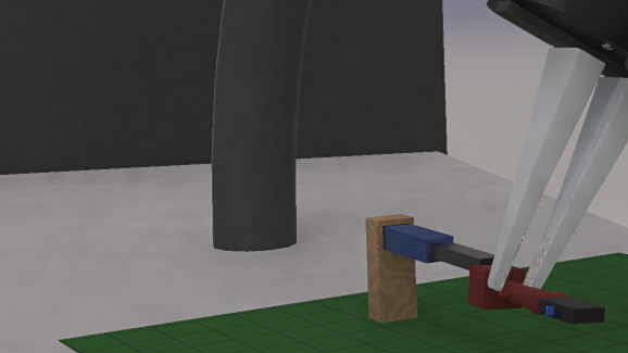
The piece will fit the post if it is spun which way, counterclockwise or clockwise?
counterclockwise
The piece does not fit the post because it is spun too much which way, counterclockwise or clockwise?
clockwise
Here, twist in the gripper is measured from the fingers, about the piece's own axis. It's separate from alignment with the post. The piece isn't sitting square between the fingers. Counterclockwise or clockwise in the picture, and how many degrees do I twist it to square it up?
Clockwise, 23°
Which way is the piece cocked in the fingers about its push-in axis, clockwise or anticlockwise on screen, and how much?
anticlockwise, 23°
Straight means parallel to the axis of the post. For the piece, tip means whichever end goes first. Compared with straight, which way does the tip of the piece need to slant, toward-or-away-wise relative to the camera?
Away from the camera
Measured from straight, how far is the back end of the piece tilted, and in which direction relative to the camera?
3°, away from the camera
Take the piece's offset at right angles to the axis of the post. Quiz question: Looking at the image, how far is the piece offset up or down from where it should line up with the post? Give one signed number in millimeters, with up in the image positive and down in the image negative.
-9.2 mm
